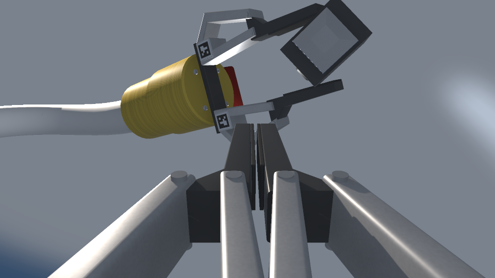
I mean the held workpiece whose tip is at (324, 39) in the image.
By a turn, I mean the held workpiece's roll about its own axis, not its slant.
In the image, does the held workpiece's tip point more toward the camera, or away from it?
toward
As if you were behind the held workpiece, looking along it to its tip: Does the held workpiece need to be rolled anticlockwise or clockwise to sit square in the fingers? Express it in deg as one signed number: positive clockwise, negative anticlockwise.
-29
